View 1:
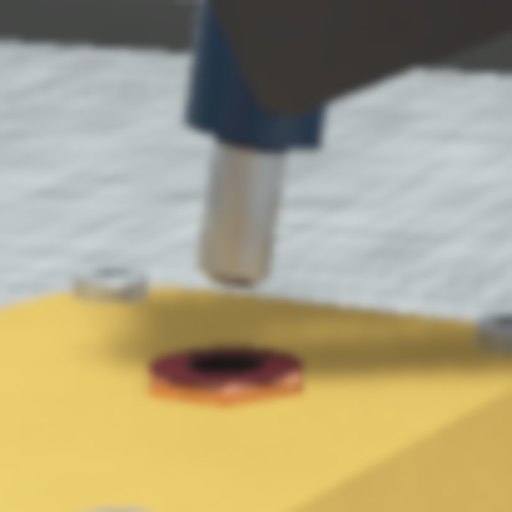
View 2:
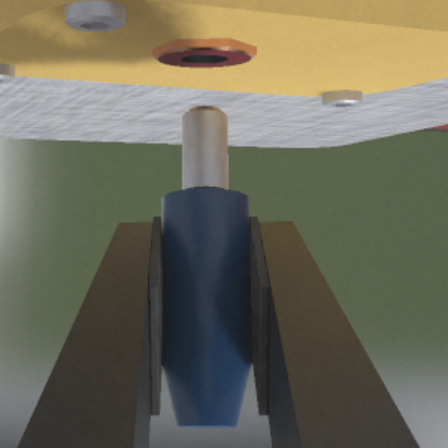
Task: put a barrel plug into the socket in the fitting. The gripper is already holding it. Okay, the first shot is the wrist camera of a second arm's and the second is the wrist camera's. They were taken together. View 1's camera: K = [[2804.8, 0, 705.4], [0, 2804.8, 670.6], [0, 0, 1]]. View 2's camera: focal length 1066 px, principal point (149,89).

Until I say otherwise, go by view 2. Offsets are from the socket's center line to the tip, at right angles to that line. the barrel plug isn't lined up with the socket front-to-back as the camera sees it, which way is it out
forward, toward the camera
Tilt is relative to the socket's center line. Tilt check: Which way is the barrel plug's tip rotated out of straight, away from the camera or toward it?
The tip is rotated 11° away from the camera.
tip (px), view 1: (230,280)
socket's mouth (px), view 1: (225,366)
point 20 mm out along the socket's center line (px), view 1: (214,96)
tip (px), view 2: (204,110)
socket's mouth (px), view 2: (204,59)
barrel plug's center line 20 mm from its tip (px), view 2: (206,274)
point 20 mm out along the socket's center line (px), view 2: (206,222)
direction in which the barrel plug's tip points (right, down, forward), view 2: [0.01, -0.94, 0.34]
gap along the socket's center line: 6.5 mm
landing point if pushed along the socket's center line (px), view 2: (204,58)
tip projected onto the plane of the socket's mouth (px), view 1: (234,365)
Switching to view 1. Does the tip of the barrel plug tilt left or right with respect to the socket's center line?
left
